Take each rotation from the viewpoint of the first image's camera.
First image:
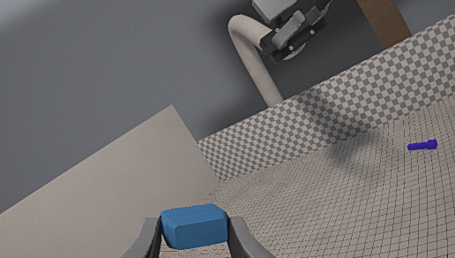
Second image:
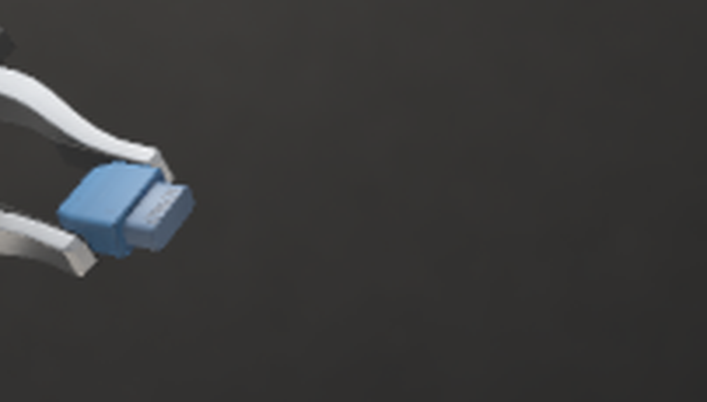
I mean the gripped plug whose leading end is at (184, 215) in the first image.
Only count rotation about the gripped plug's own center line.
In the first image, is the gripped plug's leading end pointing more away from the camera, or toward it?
Away
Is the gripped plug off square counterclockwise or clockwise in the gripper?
Counterclockwise
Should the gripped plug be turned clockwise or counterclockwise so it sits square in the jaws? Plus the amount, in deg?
Clockwise, 6°
